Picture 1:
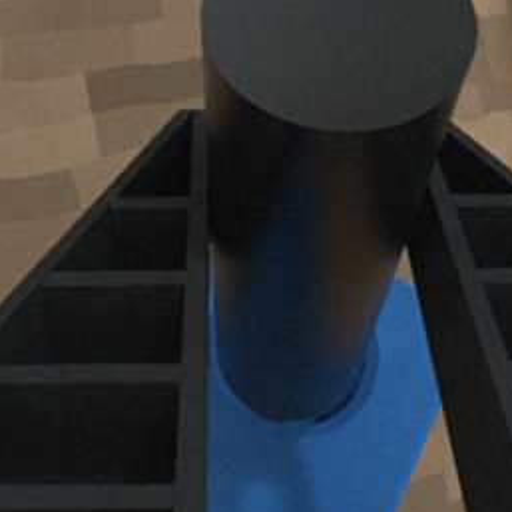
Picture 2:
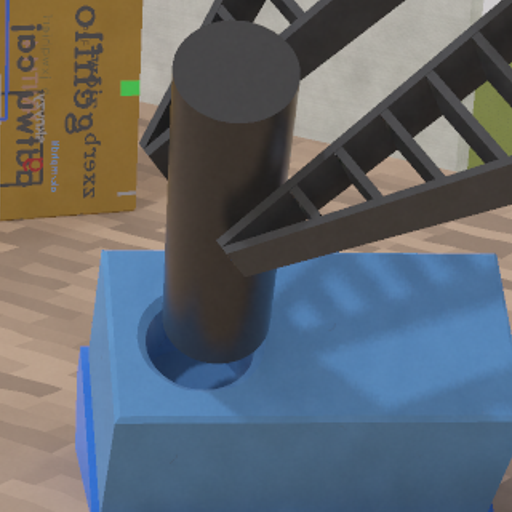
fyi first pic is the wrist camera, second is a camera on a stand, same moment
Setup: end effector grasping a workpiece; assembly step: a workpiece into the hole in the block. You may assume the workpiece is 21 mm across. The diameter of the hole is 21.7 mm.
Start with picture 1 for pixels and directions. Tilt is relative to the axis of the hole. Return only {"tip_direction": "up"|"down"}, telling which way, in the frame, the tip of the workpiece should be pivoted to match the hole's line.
{"tip_direction": "up"}
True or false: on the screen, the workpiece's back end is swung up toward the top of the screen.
True
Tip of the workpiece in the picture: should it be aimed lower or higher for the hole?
higher
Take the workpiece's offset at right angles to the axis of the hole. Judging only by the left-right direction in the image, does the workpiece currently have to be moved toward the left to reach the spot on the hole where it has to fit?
No
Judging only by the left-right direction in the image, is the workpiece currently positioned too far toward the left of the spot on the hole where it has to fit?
Yes
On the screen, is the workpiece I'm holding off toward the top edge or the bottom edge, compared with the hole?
bottom
